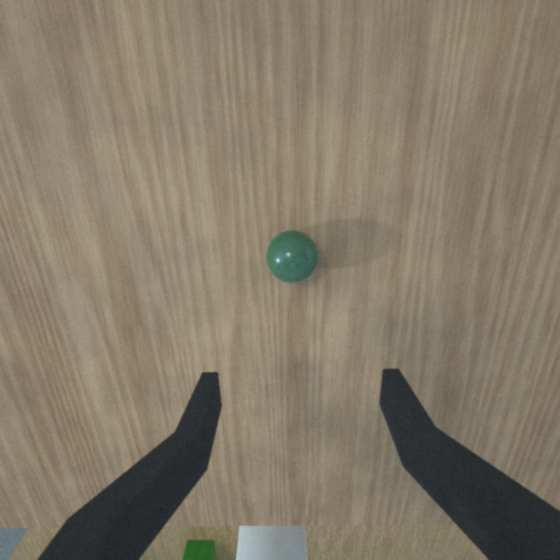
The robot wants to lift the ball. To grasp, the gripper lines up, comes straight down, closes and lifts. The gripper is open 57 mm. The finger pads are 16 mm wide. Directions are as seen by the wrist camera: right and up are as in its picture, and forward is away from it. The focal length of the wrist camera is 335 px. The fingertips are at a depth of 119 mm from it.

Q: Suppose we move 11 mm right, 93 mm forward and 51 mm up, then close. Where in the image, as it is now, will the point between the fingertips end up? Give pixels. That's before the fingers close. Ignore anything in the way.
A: (308, 260)

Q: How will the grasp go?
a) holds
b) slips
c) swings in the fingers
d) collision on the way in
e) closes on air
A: a

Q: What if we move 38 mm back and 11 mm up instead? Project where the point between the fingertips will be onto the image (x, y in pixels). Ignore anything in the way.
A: (309, 396)

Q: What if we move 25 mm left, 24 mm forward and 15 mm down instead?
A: (239, 404)

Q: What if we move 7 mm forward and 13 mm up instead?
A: (299, 348)

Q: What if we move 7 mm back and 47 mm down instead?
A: (301, 536)

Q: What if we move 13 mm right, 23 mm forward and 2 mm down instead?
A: (327, 376)

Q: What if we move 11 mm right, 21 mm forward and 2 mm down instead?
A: (323, 375)

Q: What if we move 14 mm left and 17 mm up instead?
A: (260, 340)
